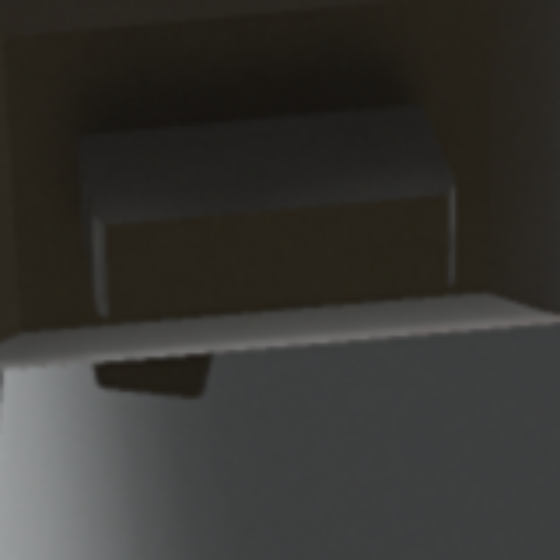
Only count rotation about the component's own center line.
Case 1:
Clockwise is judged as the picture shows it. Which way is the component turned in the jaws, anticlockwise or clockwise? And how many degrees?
Anticlockwise, 13°
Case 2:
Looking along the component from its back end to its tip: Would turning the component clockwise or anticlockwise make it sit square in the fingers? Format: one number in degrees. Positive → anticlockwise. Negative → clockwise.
+13
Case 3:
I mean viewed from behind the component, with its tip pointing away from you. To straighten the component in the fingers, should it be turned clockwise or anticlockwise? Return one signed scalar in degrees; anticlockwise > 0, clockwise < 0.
+13
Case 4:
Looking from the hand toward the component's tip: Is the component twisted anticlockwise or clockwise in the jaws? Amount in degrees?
Clockwise, 13°
